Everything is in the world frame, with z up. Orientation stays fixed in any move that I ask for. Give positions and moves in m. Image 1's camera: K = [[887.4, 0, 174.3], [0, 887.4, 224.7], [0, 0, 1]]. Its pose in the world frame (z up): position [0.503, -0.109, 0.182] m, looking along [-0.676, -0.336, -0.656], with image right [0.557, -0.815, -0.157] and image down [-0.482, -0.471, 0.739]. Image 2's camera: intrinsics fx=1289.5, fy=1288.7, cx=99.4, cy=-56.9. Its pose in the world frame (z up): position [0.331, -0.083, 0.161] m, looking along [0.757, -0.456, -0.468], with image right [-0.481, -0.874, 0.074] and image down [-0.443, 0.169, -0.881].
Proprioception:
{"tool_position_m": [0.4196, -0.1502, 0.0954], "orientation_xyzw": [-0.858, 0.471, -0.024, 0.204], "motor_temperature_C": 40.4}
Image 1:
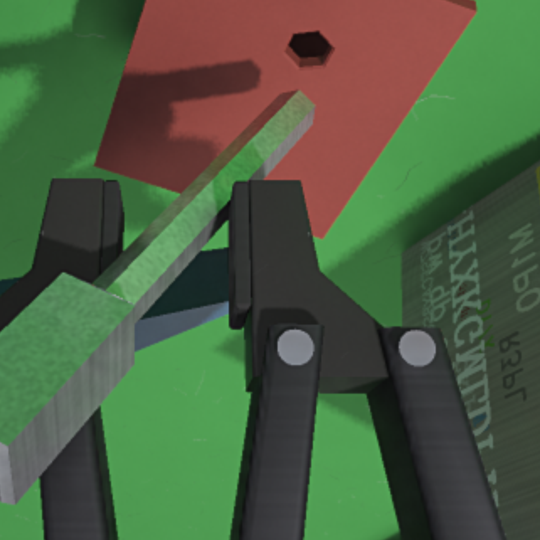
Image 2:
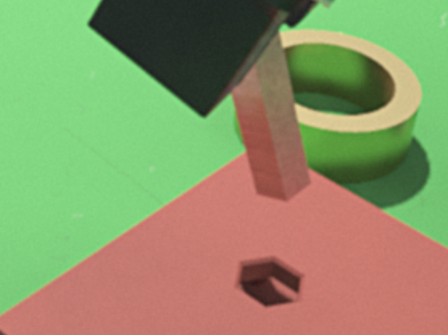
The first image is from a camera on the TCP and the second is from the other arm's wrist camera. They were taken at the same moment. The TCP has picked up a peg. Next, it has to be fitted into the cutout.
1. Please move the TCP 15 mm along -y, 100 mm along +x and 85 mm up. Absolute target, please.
[0.5196, -0.1652, 0.1804]
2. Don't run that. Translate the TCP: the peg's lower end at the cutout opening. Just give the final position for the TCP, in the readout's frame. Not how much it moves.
[0.4196, -0.1513, 0.0788]
